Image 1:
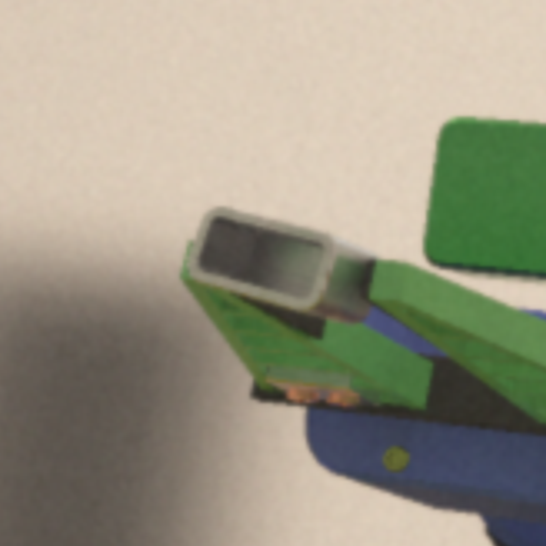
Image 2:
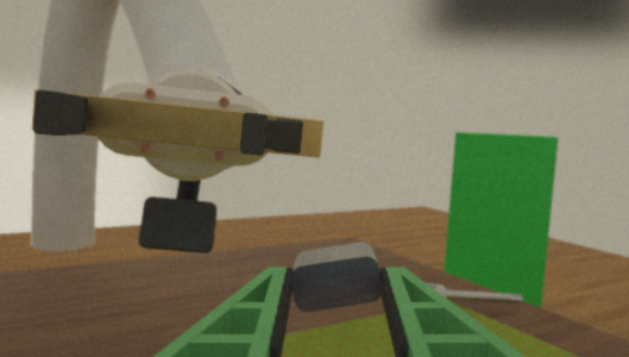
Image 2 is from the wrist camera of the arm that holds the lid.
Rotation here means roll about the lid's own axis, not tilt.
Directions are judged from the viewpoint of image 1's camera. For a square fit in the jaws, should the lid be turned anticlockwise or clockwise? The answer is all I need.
anticlockwise
